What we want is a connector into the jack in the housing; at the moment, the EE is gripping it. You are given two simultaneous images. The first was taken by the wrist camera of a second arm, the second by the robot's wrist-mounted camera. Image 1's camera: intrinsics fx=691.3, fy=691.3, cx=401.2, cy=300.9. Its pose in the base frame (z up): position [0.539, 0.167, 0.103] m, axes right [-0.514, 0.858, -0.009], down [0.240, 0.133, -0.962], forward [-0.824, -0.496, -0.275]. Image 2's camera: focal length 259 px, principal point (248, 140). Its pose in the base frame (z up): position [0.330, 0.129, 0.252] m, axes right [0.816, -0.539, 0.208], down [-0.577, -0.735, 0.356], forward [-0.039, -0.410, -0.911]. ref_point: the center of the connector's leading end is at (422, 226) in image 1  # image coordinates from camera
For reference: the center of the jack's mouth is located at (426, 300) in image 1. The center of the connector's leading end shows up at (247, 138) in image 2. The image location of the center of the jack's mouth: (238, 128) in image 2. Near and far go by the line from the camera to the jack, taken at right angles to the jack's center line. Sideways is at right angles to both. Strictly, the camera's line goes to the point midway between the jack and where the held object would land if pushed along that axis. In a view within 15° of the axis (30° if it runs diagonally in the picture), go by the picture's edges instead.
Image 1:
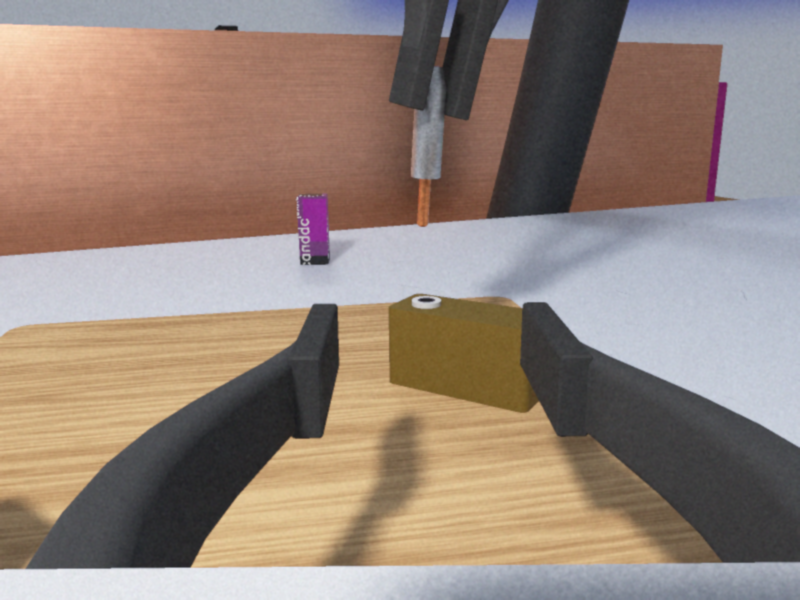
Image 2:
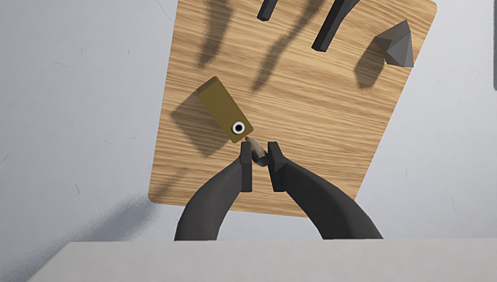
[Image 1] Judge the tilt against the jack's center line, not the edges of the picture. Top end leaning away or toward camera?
toward

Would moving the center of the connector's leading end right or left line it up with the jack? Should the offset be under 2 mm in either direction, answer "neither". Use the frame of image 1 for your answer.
neither

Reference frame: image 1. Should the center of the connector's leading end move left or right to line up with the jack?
right

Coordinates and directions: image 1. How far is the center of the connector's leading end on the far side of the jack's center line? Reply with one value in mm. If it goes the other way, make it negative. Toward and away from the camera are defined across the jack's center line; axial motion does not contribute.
-1.1

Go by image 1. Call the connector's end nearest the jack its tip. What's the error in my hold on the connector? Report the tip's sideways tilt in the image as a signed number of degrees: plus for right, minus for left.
-3.5°

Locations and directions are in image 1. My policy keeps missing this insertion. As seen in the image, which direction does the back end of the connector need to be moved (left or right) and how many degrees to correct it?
Left, 3.5 degrees
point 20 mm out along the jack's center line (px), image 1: (426, 247)
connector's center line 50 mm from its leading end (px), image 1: (431, 81)
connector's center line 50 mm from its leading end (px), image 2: (261, 158)
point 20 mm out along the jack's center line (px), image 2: (242, 135)
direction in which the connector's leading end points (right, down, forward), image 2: [-0.19, -0.27, 0.95]
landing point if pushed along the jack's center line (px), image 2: (240, 127)
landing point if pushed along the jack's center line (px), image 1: (422, 300)

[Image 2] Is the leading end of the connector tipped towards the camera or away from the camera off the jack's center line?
away

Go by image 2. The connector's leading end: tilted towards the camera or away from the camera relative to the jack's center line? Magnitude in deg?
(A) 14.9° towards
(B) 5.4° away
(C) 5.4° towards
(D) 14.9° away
B
